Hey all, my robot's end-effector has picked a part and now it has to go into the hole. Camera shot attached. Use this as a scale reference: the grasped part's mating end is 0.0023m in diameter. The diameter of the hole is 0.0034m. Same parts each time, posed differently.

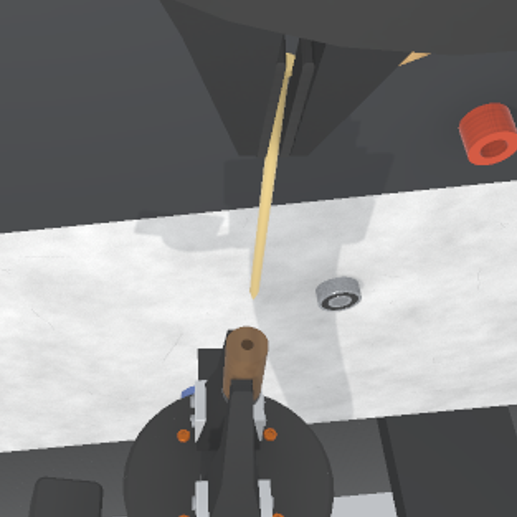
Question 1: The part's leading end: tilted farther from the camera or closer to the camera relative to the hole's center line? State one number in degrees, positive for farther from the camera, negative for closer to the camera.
0
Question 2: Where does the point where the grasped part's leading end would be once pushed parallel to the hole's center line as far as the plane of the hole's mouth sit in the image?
(247, 344)

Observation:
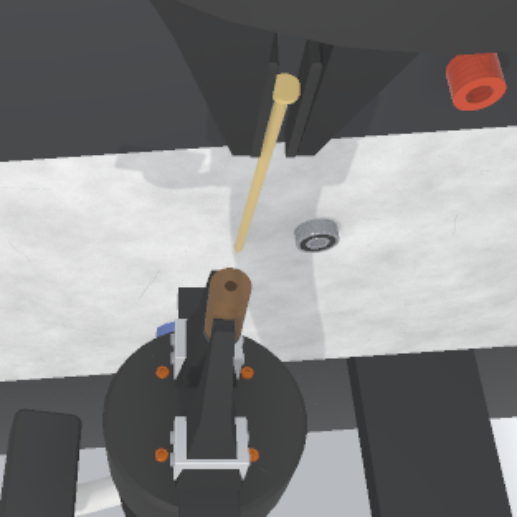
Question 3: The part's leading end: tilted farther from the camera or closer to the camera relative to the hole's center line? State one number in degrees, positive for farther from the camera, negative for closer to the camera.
10
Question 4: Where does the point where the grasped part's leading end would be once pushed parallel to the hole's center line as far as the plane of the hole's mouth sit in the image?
(230, 285)

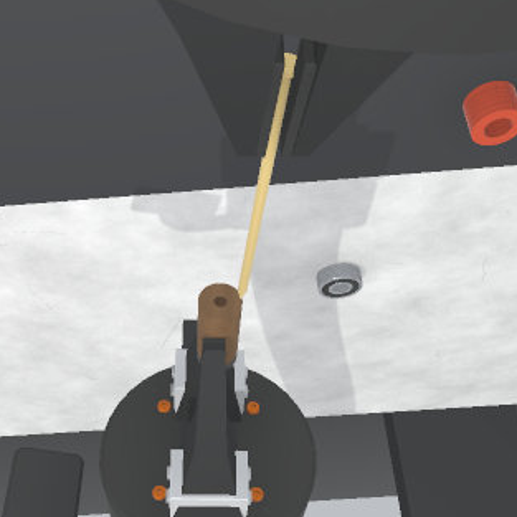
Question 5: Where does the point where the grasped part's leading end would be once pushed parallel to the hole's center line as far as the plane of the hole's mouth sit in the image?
(238, 317)

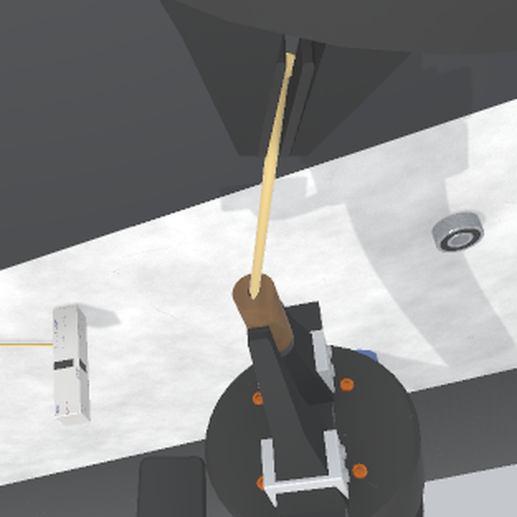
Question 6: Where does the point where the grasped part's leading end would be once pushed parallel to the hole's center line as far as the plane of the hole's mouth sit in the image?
(261, 318)
